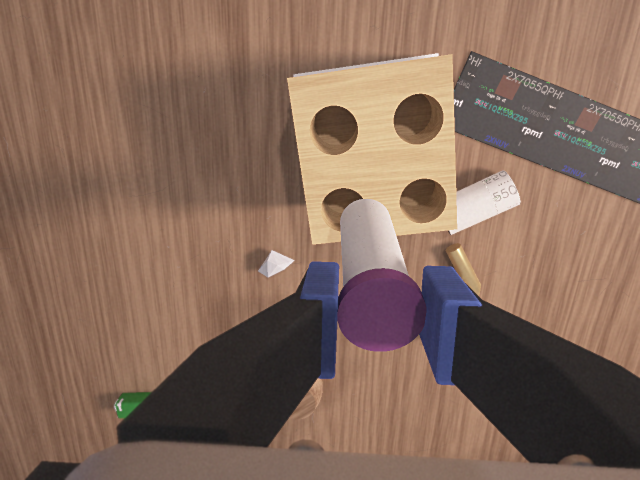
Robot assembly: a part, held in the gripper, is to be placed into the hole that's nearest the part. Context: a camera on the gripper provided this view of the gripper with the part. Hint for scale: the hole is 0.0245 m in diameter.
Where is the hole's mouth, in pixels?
(343, 210)
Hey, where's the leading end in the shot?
(365, 221)
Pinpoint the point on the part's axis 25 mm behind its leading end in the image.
(369, 245)
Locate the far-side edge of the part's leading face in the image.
(365, 241)
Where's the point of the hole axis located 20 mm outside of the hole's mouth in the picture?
(343, 222)
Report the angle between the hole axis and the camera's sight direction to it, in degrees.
17.1 deg
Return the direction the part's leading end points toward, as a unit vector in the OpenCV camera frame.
[0.02, -0.44, 0.90]
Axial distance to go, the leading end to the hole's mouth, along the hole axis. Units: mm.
29.3 mm
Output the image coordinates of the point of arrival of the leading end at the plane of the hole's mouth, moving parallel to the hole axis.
(363, 204)
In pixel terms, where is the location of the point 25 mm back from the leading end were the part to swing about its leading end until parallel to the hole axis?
(367, 240)
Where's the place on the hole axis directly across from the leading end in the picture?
(342, 228)
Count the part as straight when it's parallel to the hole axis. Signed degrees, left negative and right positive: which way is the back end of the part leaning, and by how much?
+1.8°
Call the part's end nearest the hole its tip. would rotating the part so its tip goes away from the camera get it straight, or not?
yes
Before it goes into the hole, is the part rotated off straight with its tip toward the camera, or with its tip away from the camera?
It's rotated with its tip toward the camera.
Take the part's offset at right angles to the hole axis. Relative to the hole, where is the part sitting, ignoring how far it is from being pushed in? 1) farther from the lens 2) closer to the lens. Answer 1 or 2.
2
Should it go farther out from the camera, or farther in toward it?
Farther out from the camera, 3.0 mm.
